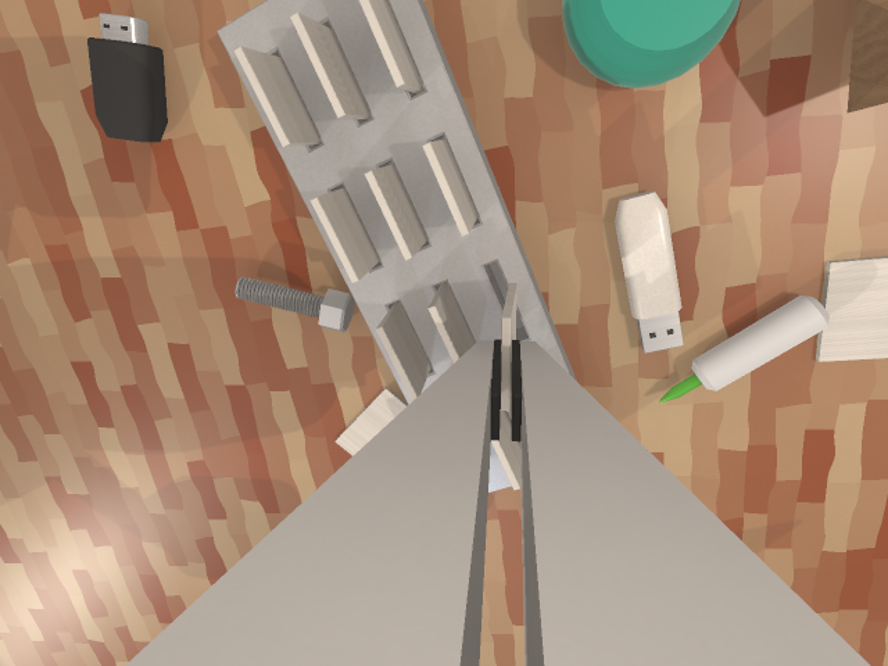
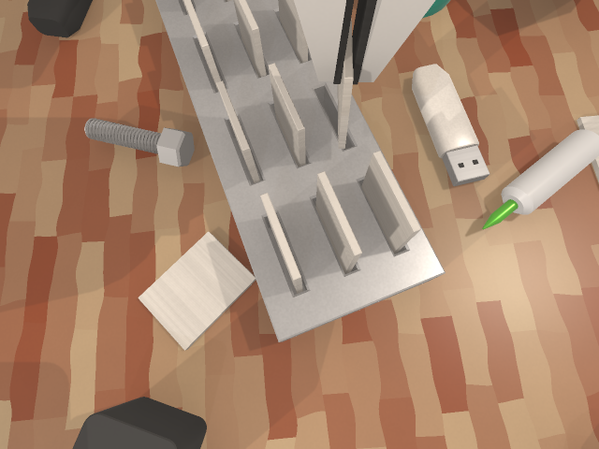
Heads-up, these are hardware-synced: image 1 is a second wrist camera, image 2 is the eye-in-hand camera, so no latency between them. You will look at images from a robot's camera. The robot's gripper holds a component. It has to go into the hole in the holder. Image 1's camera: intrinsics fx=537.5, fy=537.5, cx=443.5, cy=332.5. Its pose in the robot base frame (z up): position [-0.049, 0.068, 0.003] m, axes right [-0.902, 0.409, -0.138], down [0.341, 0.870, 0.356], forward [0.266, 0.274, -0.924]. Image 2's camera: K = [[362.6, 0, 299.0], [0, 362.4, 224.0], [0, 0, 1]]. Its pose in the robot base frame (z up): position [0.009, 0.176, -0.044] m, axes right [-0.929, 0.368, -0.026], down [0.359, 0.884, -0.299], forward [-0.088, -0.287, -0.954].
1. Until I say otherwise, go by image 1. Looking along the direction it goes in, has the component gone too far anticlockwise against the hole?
No

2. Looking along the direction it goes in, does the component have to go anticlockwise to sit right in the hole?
Yes

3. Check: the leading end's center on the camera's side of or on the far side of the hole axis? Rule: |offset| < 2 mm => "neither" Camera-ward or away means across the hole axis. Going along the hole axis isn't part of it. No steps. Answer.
far side

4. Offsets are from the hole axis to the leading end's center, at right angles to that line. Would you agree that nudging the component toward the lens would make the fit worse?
No

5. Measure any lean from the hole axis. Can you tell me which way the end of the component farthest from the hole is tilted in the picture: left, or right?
Left

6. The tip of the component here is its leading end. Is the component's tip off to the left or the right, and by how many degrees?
The right, 2°

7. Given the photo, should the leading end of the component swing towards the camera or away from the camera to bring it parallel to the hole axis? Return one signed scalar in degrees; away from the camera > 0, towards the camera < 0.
-1
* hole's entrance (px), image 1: (506,303)
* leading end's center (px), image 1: (512,322)
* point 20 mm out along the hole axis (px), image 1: (504,326)
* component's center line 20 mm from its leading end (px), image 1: (508,347)
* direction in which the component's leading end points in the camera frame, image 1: [0.17, -0.34, 0.92]
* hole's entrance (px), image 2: (333,115)
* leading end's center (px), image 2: (341,116)
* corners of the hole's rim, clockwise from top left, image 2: (313,88), (324,84), (355,144), (343,149)
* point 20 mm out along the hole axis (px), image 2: (338,75)
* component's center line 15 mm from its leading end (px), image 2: (343,84)
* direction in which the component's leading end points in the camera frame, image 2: [0.06, 0.31, 0.95]
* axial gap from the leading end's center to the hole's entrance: 6 mm
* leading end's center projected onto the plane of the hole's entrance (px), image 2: (339,125)
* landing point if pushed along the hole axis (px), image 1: (513,316)

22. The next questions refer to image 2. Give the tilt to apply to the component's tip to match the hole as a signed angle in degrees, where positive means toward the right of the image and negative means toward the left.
-2°

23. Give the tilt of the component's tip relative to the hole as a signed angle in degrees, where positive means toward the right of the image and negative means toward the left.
+2°
